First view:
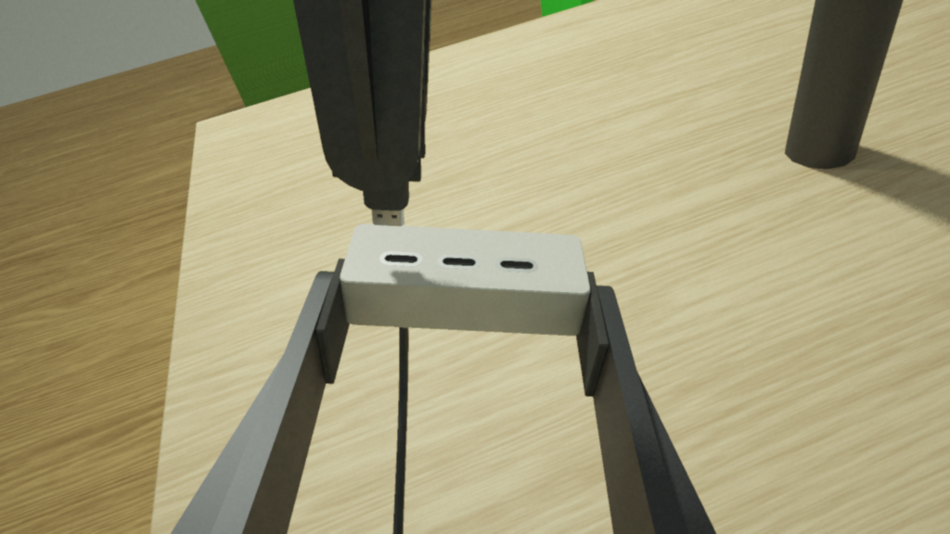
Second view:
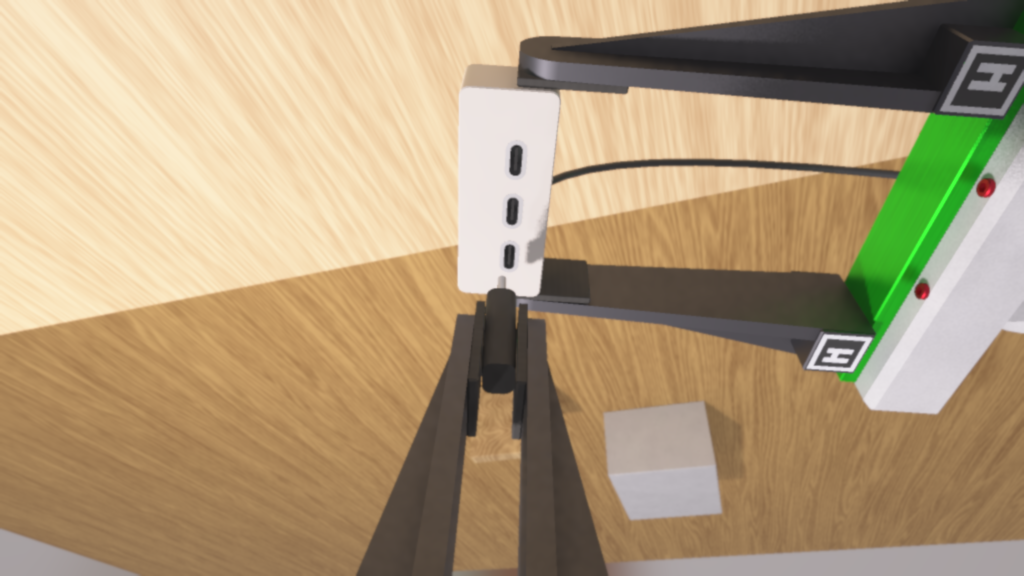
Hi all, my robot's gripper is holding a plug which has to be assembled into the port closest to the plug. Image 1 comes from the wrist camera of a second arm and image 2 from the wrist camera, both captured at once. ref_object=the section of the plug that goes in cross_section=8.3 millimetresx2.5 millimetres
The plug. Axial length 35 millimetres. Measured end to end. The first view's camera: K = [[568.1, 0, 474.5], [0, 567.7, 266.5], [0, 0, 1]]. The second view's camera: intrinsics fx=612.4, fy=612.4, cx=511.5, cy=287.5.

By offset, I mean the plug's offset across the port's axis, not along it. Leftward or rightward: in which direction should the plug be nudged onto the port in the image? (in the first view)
Rightward
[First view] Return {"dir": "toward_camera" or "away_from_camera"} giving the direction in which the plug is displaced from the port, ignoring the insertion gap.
{"dir": "away_from_camera"}
